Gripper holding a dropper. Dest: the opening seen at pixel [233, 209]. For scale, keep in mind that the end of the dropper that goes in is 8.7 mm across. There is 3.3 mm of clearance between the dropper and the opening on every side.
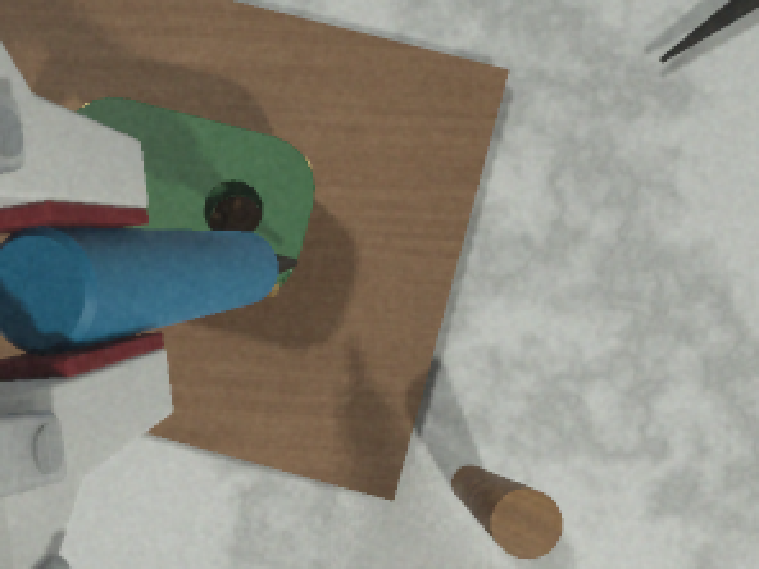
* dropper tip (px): (294, 262)
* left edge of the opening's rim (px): (203, 209)
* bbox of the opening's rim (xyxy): [203, 180, 262, 239]
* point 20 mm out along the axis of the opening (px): (229, 195)
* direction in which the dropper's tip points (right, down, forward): [0.32, -0.11, 0.94]
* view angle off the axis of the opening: 10 degrees
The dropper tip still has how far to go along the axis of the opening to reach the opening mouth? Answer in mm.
Hard to tell from nearly end-on: about 0 to 14 mm. A look from the side would help.
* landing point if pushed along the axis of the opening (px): (293, 265)
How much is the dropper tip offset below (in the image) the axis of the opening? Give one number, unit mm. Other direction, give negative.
14
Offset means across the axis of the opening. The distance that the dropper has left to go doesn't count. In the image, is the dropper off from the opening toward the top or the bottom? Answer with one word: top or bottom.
bottom
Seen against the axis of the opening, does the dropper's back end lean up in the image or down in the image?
down
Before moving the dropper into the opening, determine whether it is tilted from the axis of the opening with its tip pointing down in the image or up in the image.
up
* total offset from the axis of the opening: 21 mm
